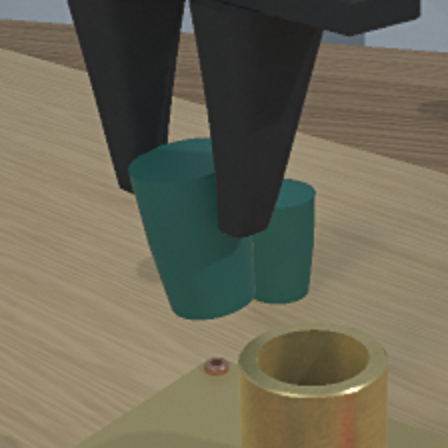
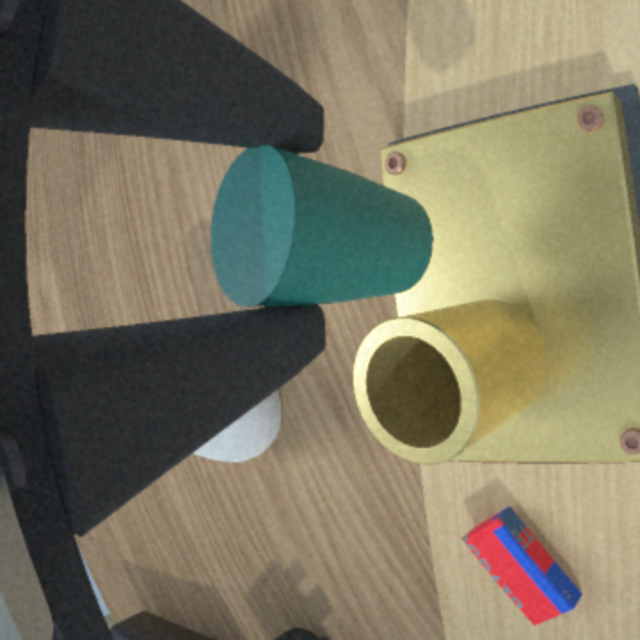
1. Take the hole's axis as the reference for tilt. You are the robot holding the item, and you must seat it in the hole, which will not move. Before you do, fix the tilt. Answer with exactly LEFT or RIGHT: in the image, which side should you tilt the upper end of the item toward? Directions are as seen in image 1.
RIGHT
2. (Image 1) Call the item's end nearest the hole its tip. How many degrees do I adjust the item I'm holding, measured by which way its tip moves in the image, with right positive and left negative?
-8°
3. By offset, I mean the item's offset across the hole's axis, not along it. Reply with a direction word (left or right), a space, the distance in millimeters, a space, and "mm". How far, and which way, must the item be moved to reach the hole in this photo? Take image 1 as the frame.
right 19 mm
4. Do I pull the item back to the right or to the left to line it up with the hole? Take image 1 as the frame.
right
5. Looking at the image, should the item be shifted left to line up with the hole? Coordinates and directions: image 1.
No
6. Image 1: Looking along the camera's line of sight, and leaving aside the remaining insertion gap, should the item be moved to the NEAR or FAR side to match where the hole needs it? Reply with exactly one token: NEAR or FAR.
NEAR
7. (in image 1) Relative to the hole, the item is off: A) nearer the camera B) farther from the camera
B
